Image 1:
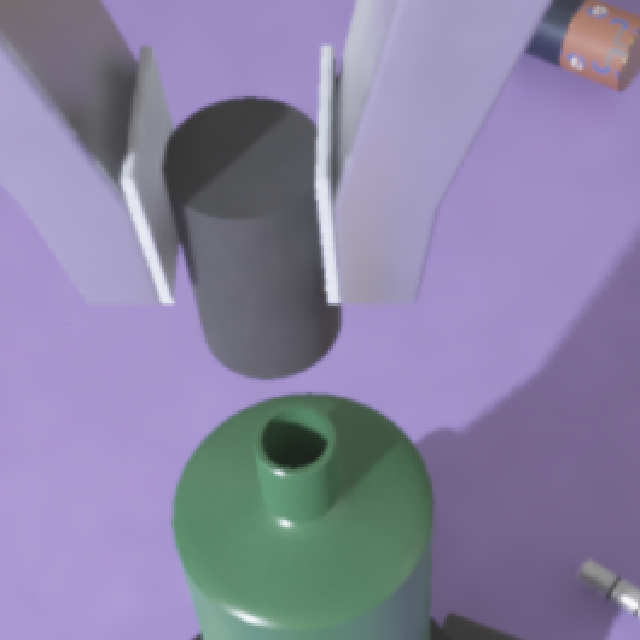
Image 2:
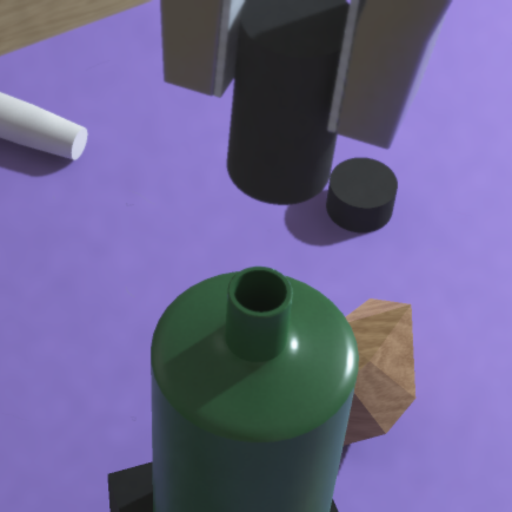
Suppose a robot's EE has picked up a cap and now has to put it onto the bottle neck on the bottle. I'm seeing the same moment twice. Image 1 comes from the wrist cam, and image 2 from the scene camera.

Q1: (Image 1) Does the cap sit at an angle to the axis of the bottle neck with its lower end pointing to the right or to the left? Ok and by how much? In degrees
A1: 1° right
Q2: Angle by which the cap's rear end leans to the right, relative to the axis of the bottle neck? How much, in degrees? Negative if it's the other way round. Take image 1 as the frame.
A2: -1
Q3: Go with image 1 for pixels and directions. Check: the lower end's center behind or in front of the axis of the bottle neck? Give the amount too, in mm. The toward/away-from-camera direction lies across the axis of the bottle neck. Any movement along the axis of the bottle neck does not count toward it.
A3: 1.7 mm in front
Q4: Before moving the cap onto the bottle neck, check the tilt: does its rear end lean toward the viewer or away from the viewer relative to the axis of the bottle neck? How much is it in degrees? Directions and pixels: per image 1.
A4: 2° toward
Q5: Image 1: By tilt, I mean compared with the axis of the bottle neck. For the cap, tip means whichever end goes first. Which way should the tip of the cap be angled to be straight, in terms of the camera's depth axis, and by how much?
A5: Toward the camera, 2°
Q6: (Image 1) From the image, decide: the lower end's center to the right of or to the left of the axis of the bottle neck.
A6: Left
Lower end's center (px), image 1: [272, 321]
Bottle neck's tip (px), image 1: [295, 438]
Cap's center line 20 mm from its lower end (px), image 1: [254, 217]
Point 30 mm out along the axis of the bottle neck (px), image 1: [278, 309]
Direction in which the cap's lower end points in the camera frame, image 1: [0.02, 0.63, 0.78]
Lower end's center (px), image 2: [278, 167]
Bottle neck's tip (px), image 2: [260, 290]
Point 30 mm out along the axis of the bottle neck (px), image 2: [270, 174]
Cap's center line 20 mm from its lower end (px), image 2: [291, 72]
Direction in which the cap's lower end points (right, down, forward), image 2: [-0.05, 0.63, 0.78]
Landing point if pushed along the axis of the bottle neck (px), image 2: [267, 284]
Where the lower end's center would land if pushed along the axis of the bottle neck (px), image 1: [290, 449]
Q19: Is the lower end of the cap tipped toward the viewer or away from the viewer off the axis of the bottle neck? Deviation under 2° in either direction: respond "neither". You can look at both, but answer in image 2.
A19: neither
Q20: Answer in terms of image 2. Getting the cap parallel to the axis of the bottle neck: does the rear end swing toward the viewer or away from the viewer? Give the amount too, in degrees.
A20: 1° toward
